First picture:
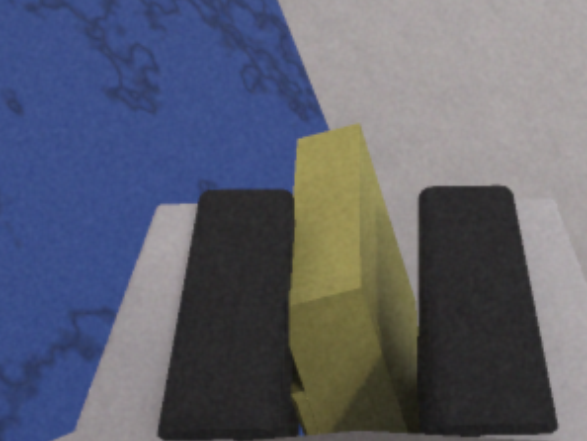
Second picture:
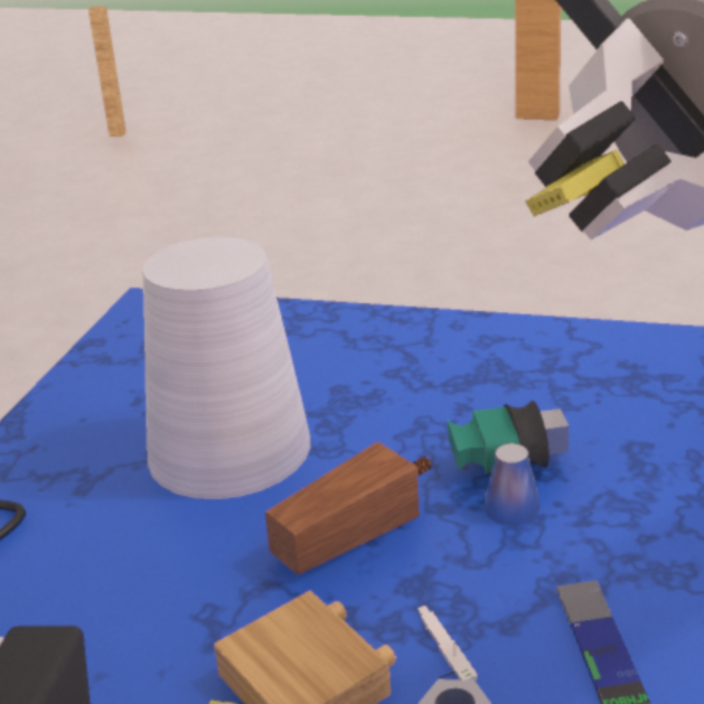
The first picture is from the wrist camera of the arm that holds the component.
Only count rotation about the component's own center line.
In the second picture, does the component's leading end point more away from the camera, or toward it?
toward

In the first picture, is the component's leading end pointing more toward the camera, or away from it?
away

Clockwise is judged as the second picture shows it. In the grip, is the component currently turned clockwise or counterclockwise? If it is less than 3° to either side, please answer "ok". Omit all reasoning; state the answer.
clockwise

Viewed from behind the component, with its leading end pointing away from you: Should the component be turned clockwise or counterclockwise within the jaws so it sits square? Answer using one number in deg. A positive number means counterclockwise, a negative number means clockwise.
-15.5

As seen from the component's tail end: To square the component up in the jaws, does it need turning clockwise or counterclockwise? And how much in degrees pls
clockwise, 15.5°
